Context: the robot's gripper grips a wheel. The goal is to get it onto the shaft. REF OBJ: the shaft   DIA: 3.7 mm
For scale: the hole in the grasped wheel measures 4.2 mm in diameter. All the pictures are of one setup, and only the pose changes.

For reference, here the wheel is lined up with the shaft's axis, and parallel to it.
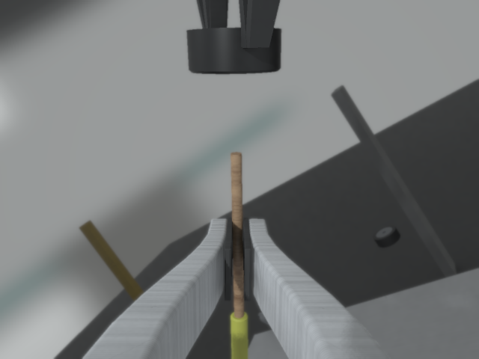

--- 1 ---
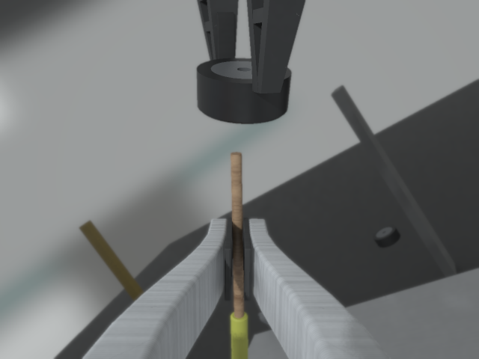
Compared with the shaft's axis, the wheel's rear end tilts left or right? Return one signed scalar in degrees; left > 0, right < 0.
-3
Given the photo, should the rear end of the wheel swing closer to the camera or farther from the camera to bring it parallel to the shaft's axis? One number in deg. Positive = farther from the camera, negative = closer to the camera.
12
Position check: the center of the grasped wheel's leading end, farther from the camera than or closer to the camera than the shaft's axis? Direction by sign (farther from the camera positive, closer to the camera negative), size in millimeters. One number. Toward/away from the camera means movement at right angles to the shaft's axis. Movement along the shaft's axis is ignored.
-1.5
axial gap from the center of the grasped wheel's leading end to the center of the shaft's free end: 15.2 mm

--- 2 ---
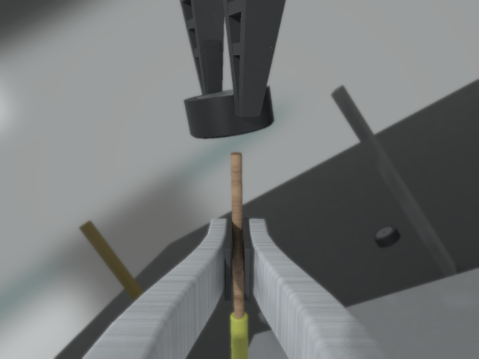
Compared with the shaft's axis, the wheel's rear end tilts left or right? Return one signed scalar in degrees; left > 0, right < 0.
8
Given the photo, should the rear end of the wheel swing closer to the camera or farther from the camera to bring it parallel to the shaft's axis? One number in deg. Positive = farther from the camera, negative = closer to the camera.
-2
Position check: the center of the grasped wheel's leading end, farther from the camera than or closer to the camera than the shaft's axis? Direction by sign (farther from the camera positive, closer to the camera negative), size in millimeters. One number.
3.8
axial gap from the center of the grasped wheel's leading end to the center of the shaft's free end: 7.3 mm

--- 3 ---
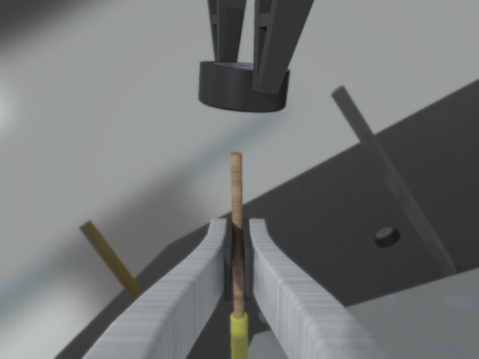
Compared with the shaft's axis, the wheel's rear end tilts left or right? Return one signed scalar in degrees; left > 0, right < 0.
-6
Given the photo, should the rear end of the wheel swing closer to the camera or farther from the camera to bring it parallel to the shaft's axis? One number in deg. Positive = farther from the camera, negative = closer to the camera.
2
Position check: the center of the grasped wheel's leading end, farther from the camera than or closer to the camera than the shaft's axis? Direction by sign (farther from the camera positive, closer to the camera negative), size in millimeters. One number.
2.6
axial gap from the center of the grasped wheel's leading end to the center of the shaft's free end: 15.7 mm

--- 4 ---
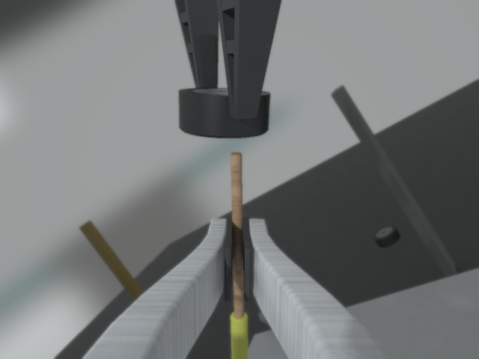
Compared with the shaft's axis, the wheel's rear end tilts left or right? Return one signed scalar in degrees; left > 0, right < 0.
-3
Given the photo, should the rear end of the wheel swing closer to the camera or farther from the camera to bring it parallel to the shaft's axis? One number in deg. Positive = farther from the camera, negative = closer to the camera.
-1
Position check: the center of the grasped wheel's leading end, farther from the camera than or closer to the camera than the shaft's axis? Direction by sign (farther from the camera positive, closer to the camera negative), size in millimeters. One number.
-2.0
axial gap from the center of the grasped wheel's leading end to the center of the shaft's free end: 8.3 mm

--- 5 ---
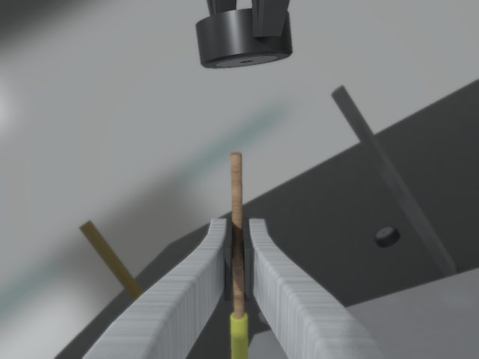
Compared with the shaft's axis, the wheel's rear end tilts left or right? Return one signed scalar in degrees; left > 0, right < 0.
6
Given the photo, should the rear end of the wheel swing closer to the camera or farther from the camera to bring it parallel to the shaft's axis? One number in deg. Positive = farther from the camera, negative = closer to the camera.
-8
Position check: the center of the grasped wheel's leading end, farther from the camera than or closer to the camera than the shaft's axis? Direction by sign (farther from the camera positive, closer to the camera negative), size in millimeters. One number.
0.1
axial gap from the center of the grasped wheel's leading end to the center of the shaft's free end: 28.8 mm

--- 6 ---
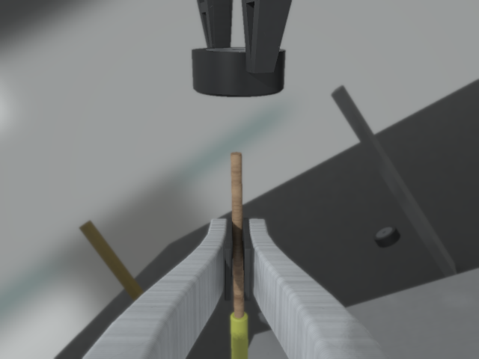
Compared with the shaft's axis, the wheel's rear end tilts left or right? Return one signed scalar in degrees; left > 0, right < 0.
-1
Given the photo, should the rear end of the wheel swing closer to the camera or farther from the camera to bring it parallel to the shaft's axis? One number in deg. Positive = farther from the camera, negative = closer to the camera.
3
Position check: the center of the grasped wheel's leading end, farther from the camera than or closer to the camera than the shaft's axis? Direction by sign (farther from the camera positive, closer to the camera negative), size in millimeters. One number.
-0.1
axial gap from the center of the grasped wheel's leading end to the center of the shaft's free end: 20.5 mm

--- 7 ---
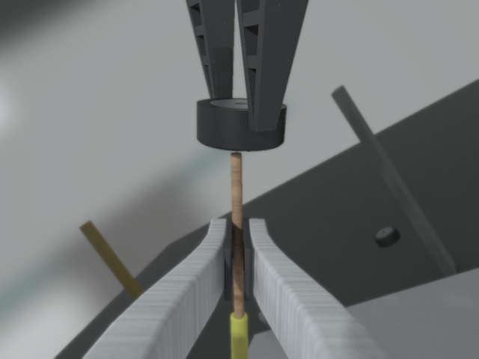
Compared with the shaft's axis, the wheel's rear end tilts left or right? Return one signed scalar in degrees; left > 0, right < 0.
-3
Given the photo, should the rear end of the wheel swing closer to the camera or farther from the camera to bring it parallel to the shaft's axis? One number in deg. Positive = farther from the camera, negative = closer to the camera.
0
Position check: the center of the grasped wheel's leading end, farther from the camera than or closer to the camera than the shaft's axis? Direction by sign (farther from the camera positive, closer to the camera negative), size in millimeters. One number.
-1.3
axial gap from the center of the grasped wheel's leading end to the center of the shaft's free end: 4.5 mm
